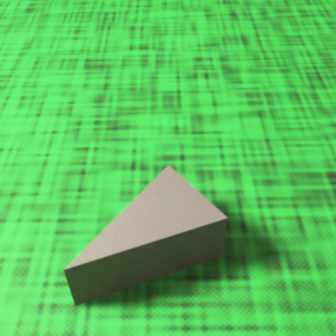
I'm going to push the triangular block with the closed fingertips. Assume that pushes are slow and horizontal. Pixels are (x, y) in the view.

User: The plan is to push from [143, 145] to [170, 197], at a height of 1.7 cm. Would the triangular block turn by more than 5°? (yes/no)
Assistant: yes
